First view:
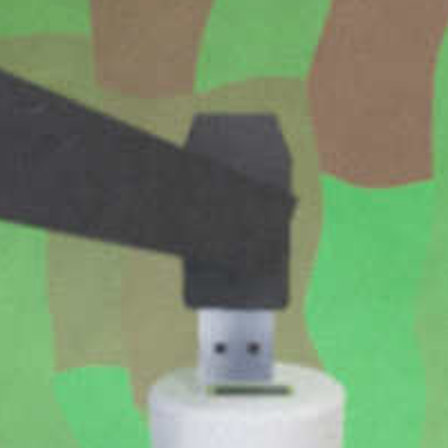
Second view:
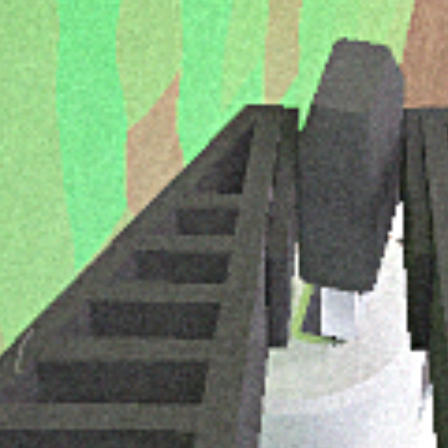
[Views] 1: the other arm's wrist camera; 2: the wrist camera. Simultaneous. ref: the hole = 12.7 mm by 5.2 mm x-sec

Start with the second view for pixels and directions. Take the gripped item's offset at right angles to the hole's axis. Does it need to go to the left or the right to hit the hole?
left
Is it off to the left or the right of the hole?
right
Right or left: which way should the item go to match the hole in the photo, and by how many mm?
Left, 2.5 mm
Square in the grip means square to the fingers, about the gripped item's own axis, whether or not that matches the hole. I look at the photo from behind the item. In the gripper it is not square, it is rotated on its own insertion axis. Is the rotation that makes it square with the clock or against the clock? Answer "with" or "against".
against
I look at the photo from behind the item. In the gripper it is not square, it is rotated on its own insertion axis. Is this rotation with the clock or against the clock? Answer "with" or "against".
with
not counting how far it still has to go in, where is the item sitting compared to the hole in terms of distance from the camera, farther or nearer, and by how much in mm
nearer, 2.8 mm
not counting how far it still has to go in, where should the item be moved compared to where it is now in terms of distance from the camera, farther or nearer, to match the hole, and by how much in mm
farther, 2.8 mm
